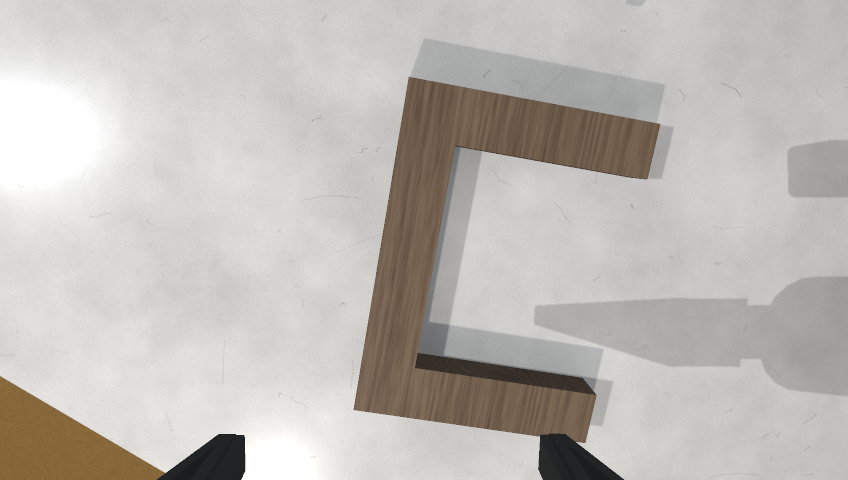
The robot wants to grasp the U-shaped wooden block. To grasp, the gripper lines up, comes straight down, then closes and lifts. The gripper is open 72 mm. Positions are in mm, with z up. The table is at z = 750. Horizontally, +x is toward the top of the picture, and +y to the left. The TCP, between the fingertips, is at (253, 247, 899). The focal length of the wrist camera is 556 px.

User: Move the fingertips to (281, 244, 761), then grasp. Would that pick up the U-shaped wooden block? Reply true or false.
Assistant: true

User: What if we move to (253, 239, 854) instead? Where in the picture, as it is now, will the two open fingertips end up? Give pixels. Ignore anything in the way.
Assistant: (307, 374) and (527, 375)

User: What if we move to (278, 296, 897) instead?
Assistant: (29, 355) and (338, 356)

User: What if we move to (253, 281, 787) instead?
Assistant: (236, 317) and (400, 318)

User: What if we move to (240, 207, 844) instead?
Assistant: (407, 398) and (610, 399)

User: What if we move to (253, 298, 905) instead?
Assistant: (11, 472) and (329, 470)

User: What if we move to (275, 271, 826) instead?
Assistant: (228, 289) and (425, 292)

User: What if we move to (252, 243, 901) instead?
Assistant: (261, 458) and (556, 457)
